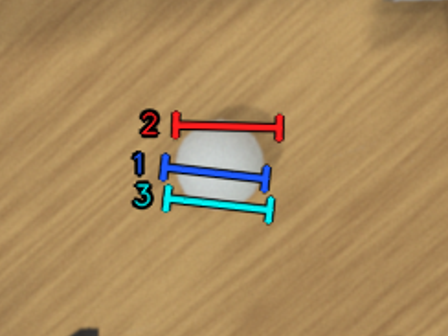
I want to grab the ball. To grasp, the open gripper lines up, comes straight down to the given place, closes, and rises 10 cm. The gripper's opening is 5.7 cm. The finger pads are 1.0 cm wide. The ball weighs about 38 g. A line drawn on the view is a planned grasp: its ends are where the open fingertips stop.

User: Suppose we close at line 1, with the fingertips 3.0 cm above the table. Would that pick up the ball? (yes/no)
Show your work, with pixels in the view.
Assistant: Open fingertips: (164, 167) and (265, 178)
Way in: clear.
The fingers overlap it by 1.9 cm from their tips.
Width at the pads: 4.7 cm
Once gripped, the pads press on it about 10° from head-on.
Weight: about 38 g
Center of mass: (219, 164), 0.4 cm horizontally from the middle of where it's gripped
The pads can hold that.
Answer: yes
